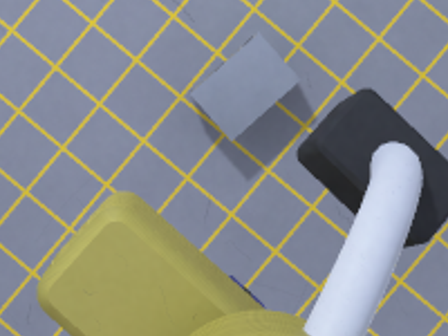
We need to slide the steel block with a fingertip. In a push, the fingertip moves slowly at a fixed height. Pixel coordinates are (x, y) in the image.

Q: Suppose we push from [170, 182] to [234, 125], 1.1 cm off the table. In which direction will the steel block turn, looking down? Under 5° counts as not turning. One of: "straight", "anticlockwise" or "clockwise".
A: anticlockwise
